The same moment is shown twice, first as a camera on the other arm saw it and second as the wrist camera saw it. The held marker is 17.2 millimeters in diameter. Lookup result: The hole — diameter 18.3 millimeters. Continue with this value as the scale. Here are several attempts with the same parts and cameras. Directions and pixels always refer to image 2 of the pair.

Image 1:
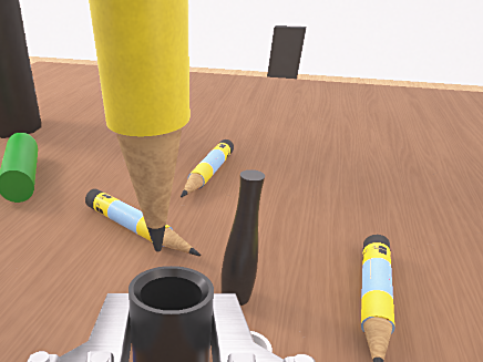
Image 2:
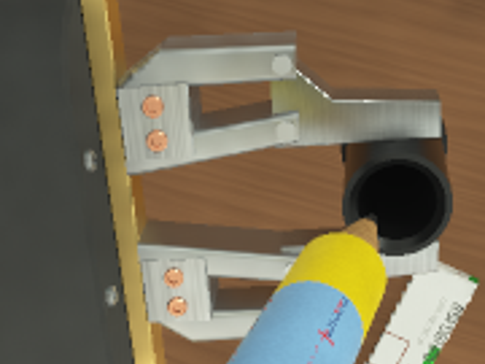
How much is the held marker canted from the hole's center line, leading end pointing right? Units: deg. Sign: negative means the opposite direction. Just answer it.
10
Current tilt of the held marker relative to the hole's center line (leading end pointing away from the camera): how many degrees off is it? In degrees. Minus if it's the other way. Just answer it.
2
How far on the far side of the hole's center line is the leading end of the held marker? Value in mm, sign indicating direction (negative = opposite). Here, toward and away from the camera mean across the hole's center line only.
-3.4

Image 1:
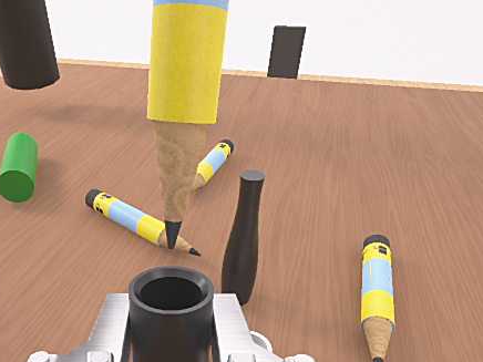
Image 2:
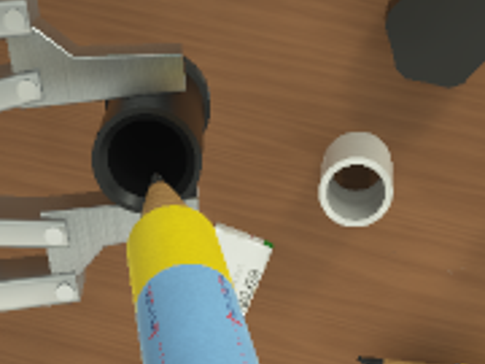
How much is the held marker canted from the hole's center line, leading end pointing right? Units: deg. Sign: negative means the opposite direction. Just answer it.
-9
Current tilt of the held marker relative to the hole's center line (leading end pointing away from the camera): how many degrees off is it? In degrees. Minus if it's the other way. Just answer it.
-2
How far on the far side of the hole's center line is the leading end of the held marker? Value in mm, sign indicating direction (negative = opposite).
-0.8

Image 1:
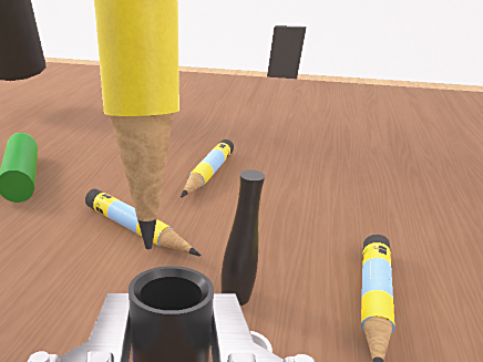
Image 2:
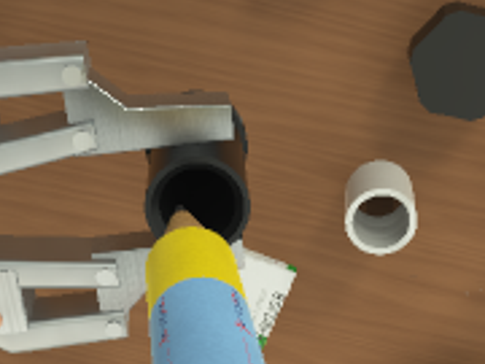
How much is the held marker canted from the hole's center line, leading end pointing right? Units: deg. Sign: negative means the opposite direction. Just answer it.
-4
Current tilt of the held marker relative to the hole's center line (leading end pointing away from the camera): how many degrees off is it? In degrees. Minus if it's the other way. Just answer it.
2
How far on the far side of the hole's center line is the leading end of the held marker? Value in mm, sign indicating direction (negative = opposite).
-5.5

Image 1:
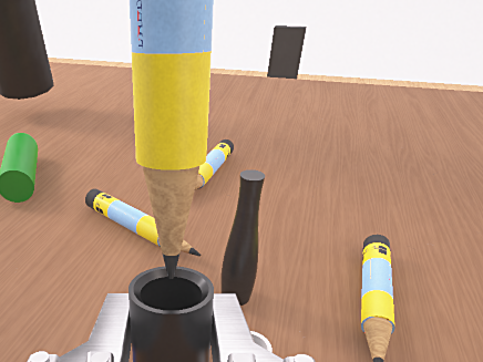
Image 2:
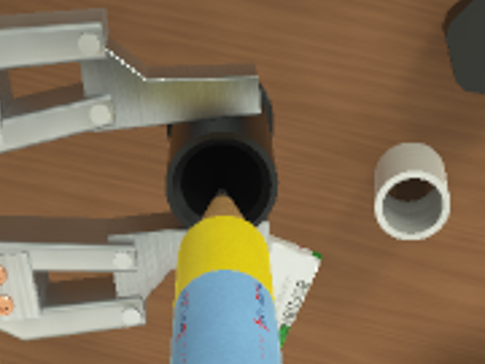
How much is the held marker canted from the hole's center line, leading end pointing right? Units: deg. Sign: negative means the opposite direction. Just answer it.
0
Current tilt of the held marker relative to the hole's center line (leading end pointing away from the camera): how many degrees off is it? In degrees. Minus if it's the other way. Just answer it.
0
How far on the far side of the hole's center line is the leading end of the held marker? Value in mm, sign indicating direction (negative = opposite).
0.0
